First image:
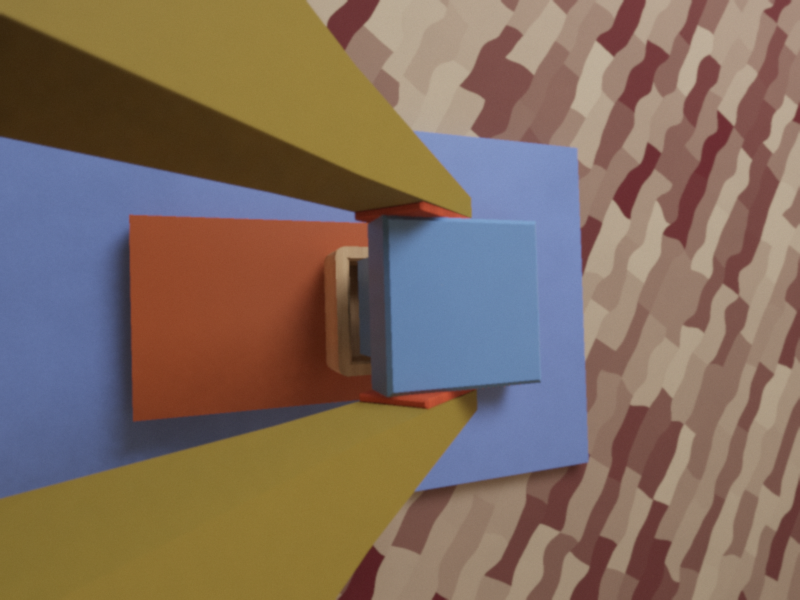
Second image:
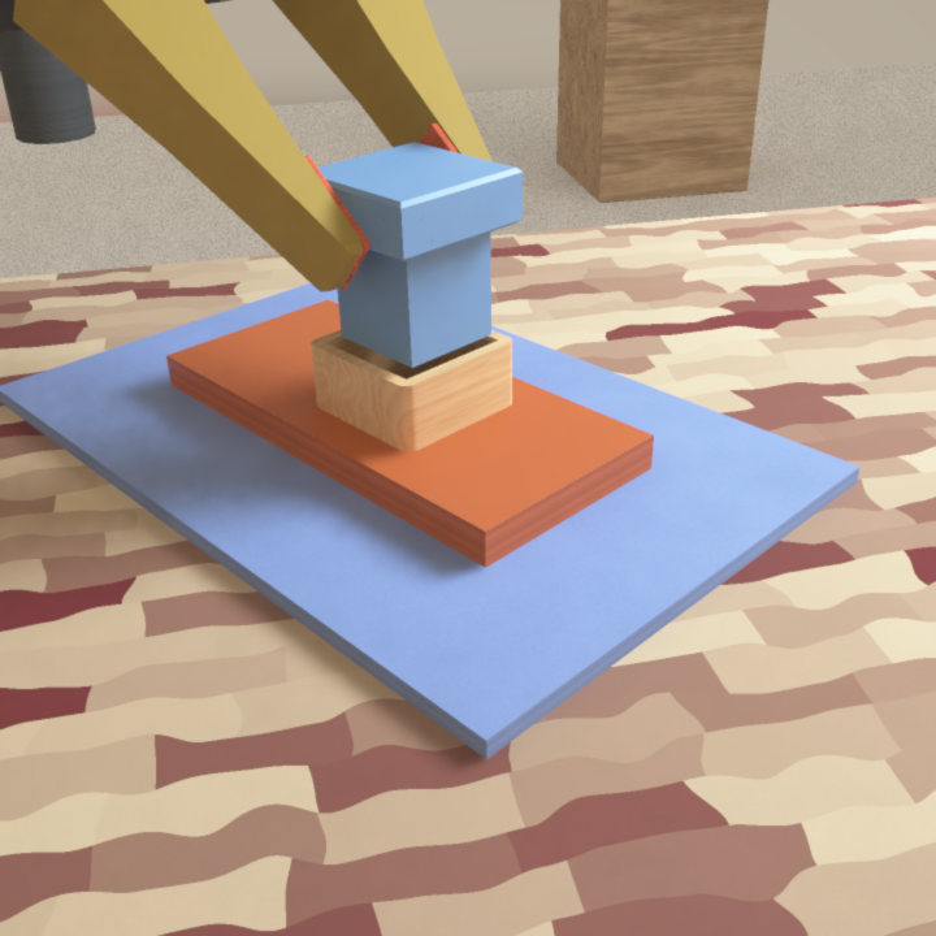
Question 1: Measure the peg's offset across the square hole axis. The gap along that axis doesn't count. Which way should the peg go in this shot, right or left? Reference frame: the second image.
It should go left.

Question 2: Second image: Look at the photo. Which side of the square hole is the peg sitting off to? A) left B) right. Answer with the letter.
B
